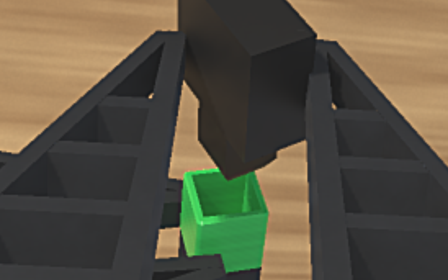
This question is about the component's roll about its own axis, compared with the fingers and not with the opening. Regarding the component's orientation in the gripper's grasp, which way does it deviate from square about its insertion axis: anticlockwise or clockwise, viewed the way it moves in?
Anticlockwise
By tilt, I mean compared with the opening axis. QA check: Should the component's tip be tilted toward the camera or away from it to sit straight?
The tip should be tilted 2.4° toward the camera.
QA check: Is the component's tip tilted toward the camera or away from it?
The tip is tilted 2.4° away from the camera.
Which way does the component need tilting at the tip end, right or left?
Left
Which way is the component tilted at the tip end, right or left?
Right
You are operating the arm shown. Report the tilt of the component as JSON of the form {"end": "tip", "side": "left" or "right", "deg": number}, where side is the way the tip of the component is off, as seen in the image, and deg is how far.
{"end": "tip", "side": "right", "deg": 2.0}
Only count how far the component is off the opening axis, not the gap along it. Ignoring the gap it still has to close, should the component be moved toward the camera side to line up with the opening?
No
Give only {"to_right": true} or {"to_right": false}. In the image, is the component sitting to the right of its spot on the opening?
{"to_right": true}
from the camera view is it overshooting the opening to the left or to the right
to the right
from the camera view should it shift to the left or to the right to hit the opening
to the left
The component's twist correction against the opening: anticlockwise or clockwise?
The twist correction is clockwise.
